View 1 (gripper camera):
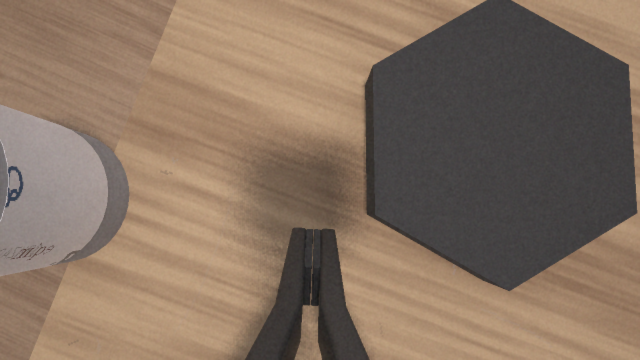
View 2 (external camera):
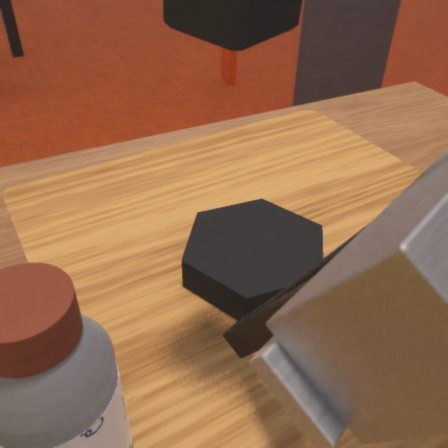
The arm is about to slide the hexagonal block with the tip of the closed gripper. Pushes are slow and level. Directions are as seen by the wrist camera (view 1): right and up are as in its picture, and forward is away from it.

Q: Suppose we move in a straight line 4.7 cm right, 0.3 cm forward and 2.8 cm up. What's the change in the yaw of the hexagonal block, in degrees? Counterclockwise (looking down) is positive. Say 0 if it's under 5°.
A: 0

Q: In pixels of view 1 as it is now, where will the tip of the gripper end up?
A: [474, 149]

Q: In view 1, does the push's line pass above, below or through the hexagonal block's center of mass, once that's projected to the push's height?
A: Through it
